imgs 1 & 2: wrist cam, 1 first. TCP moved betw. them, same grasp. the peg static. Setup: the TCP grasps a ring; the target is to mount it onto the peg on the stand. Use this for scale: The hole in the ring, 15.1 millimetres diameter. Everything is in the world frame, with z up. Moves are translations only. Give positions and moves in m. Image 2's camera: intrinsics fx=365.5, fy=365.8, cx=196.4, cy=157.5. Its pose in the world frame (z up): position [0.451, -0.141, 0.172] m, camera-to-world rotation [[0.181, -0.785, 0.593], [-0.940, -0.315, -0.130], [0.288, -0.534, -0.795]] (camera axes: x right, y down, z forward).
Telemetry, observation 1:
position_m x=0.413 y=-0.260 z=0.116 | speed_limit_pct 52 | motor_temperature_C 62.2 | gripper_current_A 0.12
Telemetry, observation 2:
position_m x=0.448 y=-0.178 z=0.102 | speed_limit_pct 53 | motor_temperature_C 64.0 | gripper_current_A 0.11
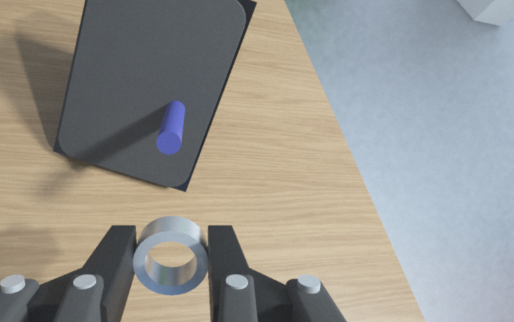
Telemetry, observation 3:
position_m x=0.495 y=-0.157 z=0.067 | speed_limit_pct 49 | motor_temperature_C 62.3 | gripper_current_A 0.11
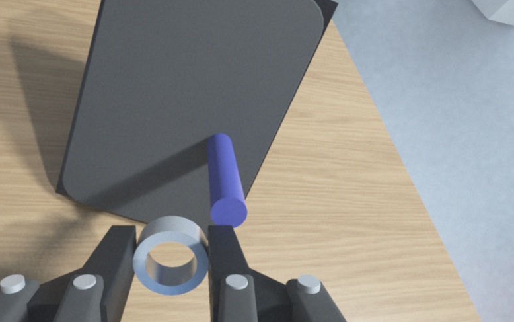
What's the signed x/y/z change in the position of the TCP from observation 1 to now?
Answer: x=0.082 y=0.103 z=-0.049

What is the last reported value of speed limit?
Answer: 49%
